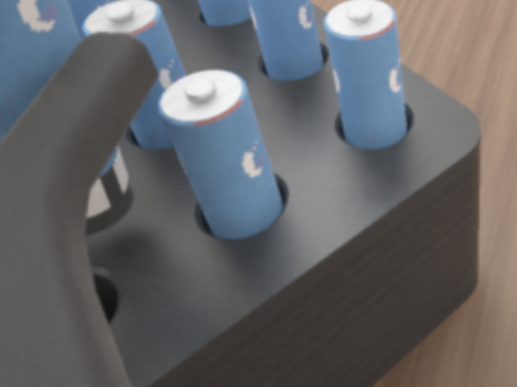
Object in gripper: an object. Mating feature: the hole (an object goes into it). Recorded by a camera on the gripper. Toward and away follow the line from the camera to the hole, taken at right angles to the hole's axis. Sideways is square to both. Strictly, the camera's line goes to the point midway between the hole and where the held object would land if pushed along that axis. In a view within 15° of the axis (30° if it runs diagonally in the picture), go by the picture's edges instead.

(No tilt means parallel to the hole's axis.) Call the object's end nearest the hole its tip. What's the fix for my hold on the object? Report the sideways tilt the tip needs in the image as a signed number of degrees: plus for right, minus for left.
5°
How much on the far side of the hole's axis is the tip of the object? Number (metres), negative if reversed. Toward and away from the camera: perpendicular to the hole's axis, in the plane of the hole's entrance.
0.009
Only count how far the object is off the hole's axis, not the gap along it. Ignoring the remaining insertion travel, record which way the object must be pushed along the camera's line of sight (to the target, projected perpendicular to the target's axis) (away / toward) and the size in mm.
Toward, 9 mm
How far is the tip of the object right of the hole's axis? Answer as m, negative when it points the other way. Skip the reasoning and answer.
0.009
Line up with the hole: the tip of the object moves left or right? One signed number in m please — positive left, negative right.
0.009
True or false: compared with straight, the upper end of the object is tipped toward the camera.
True
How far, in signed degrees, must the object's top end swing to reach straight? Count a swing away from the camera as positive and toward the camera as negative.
+6°
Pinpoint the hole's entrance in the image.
(64, 312)
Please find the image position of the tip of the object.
(90, 205)
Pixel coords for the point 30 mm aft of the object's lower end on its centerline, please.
(13, 24)
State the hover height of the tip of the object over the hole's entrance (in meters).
0.006 m
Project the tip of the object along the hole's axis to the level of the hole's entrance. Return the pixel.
(106, 231)
